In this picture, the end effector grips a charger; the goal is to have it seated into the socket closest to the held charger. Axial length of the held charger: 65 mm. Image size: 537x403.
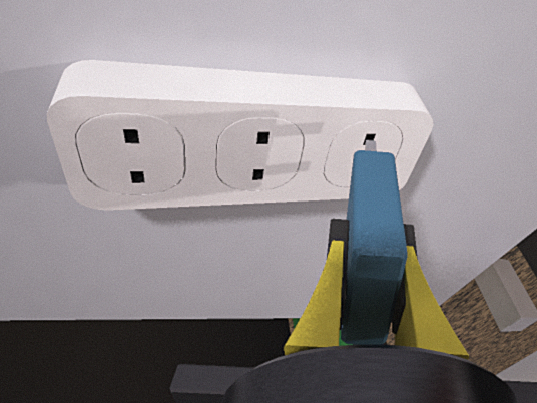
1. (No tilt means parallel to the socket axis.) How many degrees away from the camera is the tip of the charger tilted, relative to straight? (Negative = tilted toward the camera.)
15°
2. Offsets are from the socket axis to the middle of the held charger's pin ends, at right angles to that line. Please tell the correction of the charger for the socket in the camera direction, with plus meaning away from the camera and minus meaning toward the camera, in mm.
+13 mm
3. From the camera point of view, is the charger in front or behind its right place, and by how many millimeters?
In front, 13 mm
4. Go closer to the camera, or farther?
Farther.
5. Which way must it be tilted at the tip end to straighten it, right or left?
left
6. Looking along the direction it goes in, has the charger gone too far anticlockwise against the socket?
Yes
